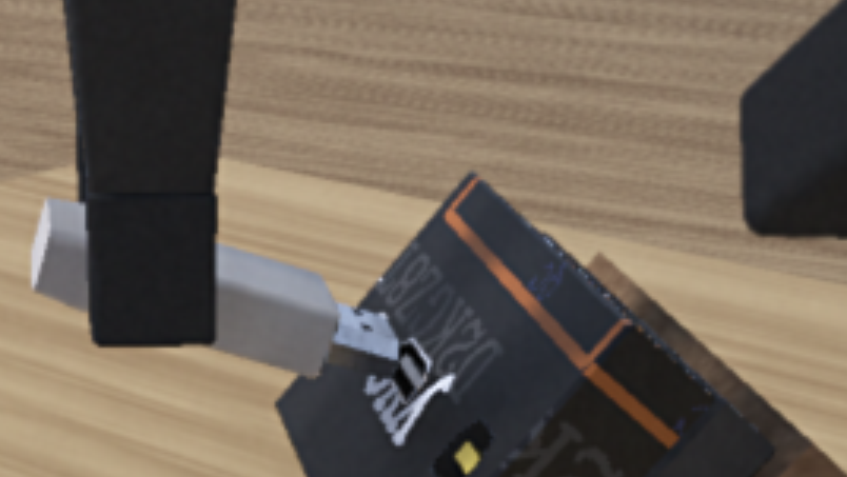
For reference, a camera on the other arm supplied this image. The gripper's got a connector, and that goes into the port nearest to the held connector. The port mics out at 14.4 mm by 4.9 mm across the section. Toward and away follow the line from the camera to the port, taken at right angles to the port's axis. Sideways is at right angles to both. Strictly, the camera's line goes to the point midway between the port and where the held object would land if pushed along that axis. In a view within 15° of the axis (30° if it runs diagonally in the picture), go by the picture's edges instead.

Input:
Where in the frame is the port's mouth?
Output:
(407, 368)
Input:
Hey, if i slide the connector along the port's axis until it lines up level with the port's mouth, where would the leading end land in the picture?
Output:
(407, 362)
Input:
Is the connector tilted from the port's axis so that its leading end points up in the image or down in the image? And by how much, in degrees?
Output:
22 degrees up
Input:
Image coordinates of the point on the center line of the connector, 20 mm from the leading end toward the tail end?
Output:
(236, 301)
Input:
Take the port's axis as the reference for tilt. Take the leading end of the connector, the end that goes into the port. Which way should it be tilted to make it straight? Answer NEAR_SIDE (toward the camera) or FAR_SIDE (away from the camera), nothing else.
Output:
FAR_SIDE
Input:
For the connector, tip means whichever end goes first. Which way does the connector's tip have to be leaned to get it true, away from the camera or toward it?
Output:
Away
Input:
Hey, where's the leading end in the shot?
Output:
(387, 346)
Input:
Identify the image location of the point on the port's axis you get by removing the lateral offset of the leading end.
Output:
(386, 351)
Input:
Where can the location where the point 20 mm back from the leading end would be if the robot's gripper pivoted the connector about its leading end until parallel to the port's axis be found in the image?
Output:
(267, 246)
